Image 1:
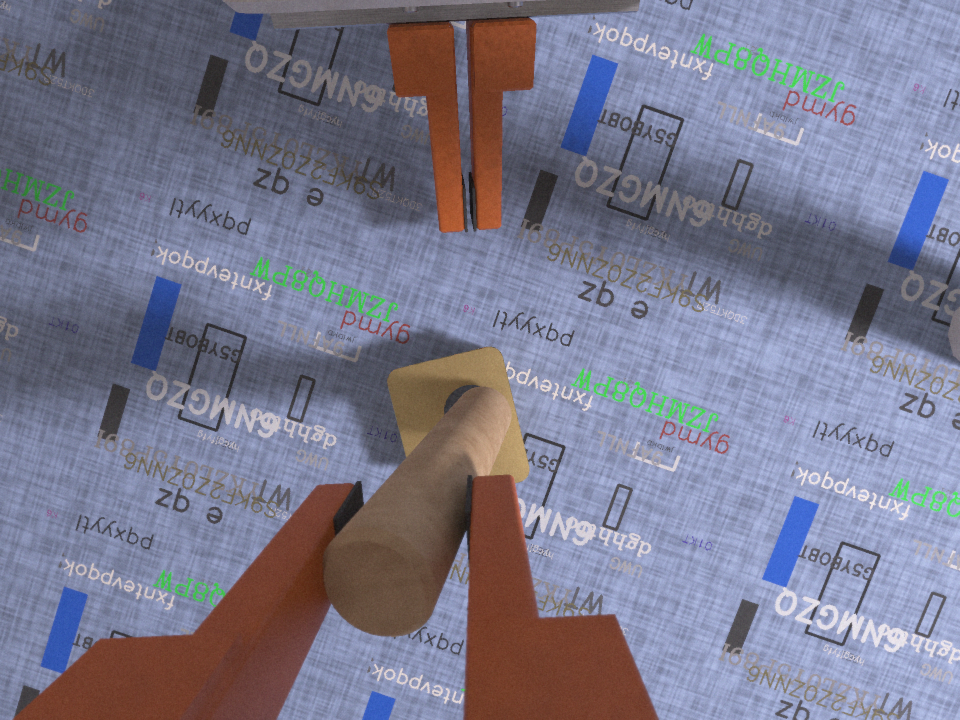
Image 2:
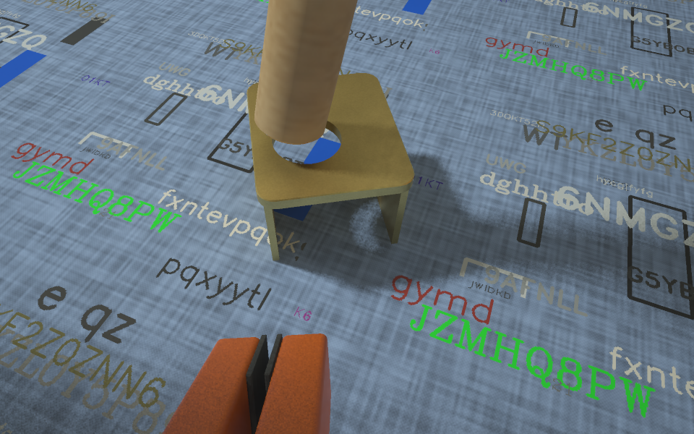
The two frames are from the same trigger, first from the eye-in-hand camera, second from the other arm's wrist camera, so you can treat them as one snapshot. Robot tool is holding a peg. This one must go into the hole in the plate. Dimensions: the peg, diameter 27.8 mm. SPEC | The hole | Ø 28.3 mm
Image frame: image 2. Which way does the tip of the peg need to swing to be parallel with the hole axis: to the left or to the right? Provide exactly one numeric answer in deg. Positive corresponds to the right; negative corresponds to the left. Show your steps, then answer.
Tip at x=289, y=126
30 mm back along its center line: x=302, y=54
If it were straight, that would be at x=283, y=59
The difference has a component of 19.3 px to the right
At about 2.9 px/mm, that's 19.3 / 2.9 = 6.7 mm
Its rear end leans asin(6.7 / 30) = 13° that way, so its tip points to the left
So: 13
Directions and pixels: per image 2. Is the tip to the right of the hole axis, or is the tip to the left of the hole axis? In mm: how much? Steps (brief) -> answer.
Tip at x=289, y=126, hole at x=306, y=139
Gap along the axis ≈ 7.2 mm
Pushed straight in, it lands at x=290, y=139
Its miss has a component of 16.5 px to the left
Scale that way ≈ 2.47 px/mm
Offset = 16.5 / 2.47 = 6.7 mm
So: left, 6.7 mm
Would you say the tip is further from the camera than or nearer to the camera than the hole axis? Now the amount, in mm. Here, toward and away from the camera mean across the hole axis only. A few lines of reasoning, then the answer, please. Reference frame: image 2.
Tip at x=289, y=126, hole at x=306, y=139
Gap along the axis ≈ 7.2 mm
Pushed straight in, it lands at x=290, y=139
Its miss has a component of 0.1 px nearer to the camera
Scale that way ≈ 1.68 px/mm
Offset = 0.1 / 1.68 = 0.1 mm
So: nearer, 0.1 mm
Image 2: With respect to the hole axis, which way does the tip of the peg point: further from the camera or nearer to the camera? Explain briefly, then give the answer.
If it were straight, the peg would be seen about 49° from end-on
It's seen about 57° from end-on
Its rear end leans 57 - 49 = 8° further from the camera, so its tip points nearer to the camera
So: nearer
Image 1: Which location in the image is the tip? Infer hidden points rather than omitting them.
x=484, y=412
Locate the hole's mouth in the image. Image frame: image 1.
x=471, y=412
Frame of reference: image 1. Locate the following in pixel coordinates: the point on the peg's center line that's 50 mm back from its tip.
x=458, y=453
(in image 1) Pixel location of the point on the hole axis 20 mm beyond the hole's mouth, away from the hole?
x=470, y=419
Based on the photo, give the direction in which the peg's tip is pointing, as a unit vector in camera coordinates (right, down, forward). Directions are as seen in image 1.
[0.21, -0.21, 0.96]
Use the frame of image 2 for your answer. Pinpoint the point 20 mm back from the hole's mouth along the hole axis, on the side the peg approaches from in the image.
x=305, y=99
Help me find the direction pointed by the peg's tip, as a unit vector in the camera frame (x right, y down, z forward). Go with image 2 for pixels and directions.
[-0.23, 0.71, 0.66]
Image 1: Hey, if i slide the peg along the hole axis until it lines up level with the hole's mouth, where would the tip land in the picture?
x=484, y=410
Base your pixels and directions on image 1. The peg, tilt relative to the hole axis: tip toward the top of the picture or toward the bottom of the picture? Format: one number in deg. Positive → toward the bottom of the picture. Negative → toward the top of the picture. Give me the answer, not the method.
-9
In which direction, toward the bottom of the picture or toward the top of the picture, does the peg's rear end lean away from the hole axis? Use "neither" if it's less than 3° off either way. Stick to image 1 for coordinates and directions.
down
